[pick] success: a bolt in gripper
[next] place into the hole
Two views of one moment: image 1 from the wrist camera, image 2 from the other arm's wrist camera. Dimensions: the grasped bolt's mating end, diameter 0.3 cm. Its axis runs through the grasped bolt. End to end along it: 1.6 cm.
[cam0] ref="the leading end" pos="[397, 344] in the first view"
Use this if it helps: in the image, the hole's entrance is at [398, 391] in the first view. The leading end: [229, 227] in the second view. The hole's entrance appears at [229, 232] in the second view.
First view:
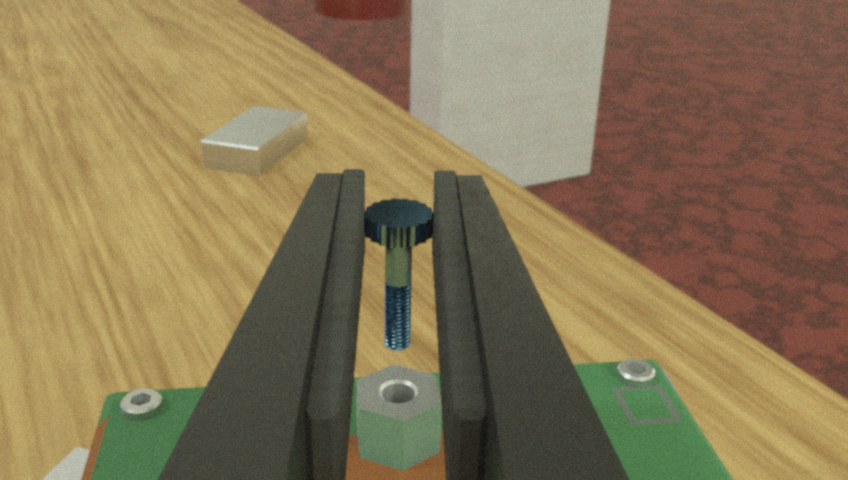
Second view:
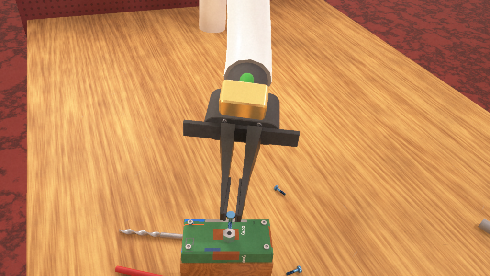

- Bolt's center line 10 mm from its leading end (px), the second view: [230, 219]
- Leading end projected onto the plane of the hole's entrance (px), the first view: [396, 392]
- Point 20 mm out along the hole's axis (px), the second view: [230, 216]
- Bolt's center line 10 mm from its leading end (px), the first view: [398, 265]
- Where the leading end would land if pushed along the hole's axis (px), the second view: [229, 232]
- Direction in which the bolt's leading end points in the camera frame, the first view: [-0.02, 0.89, 0.45]
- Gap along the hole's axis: 6.6 mm
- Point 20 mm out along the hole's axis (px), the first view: [400, 235]
